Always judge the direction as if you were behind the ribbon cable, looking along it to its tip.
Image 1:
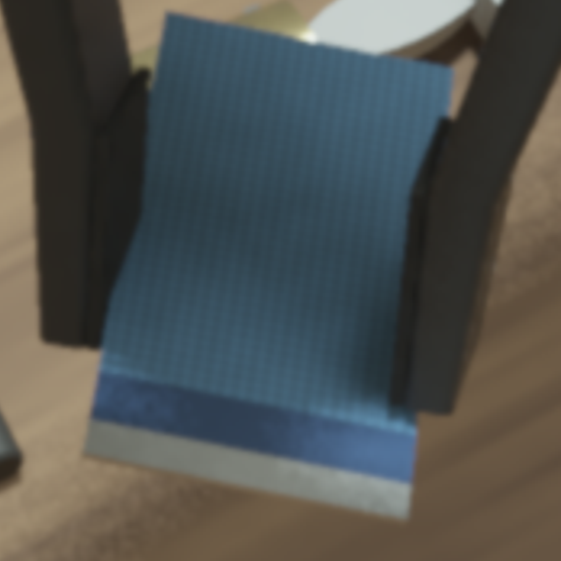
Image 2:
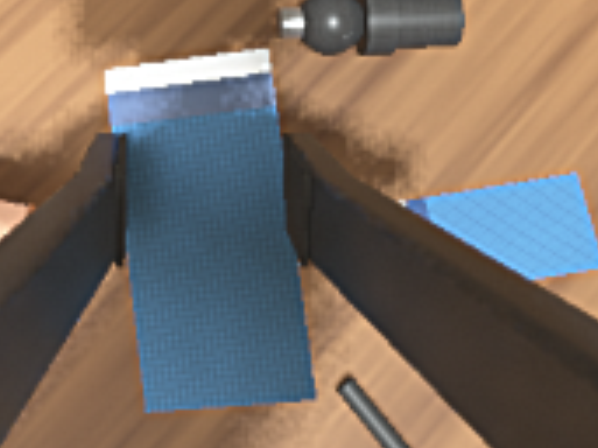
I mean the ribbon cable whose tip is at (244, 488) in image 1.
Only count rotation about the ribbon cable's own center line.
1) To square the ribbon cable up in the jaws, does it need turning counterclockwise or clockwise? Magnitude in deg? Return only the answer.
10° clockwise
